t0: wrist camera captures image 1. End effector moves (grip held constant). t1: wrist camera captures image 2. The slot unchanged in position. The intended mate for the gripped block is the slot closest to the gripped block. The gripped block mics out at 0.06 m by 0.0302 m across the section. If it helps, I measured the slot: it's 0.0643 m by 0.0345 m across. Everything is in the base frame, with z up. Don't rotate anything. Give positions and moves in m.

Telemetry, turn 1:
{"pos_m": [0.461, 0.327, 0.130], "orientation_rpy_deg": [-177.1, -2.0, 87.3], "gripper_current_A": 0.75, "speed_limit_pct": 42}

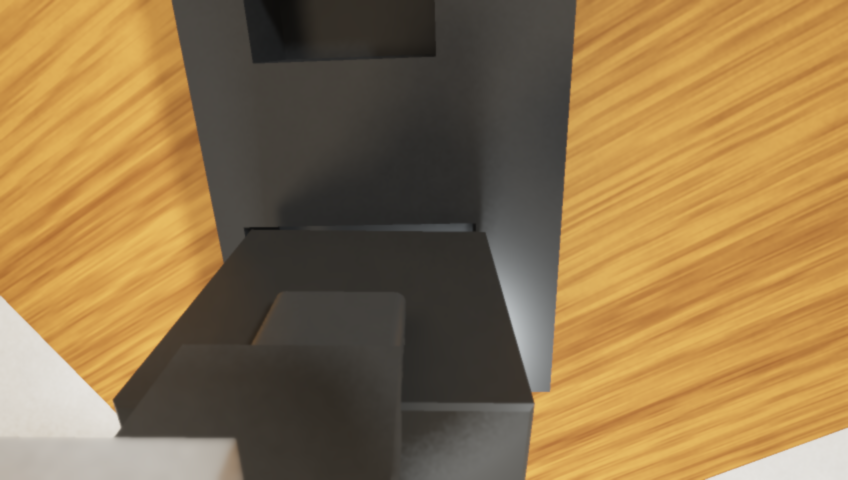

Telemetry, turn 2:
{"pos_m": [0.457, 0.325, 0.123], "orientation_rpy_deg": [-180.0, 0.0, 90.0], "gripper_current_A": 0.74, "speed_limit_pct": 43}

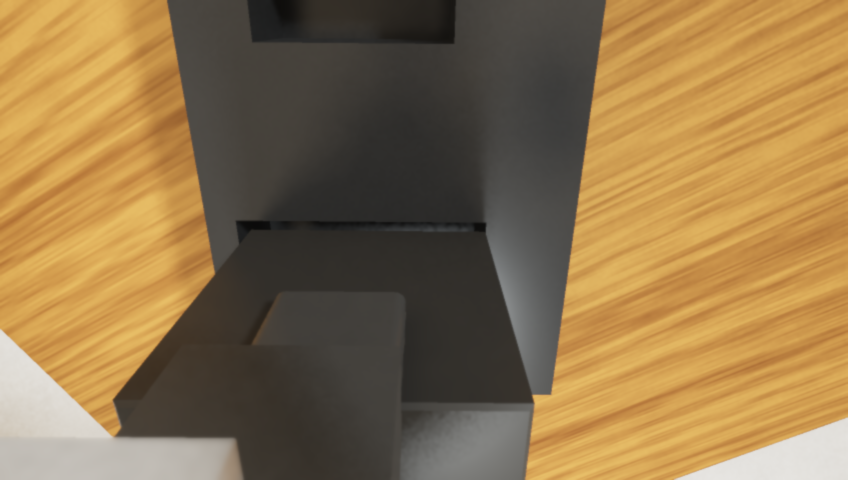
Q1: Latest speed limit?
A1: 43%
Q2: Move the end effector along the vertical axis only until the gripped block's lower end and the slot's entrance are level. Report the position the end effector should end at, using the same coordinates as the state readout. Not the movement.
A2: [0.457, 0.325, 0.123]
